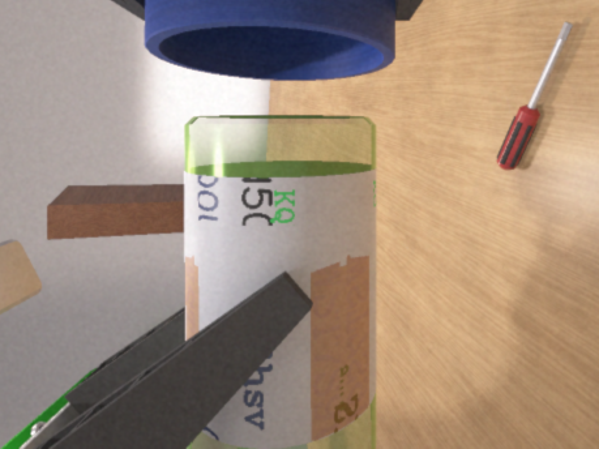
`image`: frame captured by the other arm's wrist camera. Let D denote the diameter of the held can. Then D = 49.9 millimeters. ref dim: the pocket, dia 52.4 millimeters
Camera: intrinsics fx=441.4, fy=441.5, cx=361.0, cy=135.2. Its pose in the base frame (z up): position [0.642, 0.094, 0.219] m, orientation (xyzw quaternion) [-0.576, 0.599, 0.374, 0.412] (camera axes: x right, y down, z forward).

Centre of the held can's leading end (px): [283, 117]
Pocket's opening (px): [276, 59]
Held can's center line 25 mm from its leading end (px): [284, 209]
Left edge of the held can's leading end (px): [194, 117]
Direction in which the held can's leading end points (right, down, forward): [0.00, -1.00, -0.02]
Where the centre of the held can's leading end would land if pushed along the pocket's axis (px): [284, 69]
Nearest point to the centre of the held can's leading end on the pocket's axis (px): [275, 112]
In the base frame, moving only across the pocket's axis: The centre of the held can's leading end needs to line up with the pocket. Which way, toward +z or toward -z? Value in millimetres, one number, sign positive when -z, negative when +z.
-4.4
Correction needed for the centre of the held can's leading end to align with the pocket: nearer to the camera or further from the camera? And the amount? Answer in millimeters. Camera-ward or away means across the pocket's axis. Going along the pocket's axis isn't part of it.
11.8 mm nearer
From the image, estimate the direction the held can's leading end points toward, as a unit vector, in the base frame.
[1.00, -0.07, 0.03]
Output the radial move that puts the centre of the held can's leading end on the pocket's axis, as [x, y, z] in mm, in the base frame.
[0.0, -11.1, 4.4]
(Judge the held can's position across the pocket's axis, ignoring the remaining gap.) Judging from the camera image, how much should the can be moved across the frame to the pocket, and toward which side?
2.0 mm toward the left
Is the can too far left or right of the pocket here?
right
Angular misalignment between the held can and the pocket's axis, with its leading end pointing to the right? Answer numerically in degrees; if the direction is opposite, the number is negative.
-1
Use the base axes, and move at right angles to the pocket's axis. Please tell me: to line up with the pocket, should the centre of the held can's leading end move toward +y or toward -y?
-y
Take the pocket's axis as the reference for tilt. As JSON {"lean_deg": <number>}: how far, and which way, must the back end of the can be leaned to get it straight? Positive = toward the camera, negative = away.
{"lean_deg": 4}
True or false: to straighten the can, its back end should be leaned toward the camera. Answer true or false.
true
